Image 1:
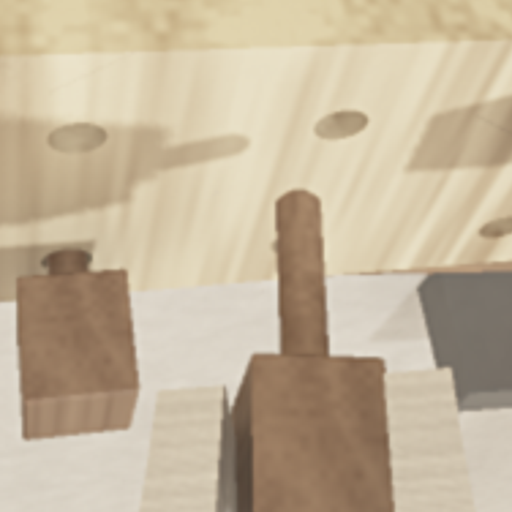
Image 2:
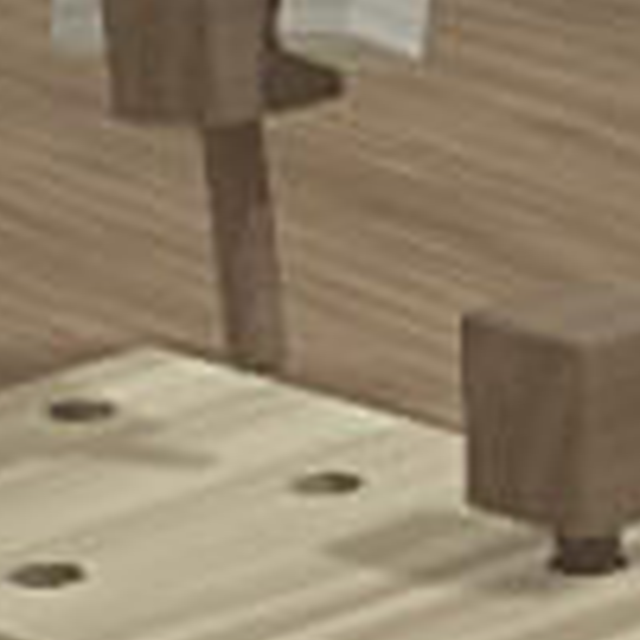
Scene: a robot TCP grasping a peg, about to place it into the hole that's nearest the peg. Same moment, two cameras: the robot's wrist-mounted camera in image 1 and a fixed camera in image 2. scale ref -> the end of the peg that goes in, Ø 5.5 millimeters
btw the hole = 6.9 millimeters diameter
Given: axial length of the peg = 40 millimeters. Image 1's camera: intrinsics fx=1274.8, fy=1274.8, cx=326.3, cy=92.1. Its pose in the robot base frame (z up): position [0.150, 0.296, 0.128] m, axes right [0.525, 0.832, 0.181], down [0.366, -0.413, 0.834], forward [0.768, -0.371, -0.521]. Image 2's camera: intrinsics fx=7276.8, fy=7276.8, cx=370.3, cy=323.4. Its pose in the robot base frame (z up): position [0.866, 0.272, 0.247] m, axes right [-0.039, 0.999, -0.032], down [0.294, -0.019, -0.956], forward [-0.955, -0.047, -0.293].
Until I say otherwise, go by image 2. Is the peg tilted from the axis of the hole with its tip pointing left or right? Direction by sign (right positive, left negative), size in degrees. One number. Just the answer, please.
4
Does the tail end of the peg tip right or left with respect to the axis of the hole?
left
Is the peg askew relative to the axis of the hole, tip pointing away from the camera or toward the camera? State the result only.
toward
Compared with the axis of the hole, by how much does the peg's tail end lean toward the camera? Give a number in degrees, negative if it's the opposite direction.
-7
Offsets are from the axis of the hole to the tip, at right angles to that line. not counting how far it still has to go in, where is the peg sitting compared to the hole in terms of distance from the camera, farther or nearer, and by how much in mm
farther, 4.5 mm
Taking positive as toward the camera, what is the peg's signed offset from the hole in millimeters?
-4.5 mm
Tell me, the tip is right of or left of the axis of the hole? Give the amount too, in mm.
left, 5.3 mm
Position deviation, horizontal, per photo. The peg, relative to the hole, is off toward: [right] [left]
Left
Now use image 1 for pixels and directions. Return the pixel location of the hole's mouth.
(341, 125)
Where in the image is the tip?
(297, 197)
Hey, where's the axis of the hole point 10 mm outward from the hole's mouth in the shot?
(357, 196)
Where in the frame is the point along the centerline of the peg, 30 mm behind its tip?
(308, 446)
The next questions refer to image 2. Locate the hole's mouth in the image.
(325, 484)
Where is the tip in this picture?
(259, 369)
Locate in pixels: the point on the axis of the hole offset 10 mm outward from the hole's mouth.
(321, 373)
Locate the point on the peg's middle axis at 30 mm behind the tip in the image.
(220, 27)
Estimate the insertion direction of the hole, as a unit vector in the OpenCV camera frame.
[0.03, 0.96, 0.29]
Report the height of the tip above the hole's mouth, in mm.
9.1 mm
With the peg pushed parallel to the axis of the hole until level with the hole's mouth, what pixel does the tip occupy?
(263, 470)
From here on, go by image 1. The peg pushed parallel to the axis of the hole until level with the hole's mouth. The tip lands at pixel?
(285, 131)
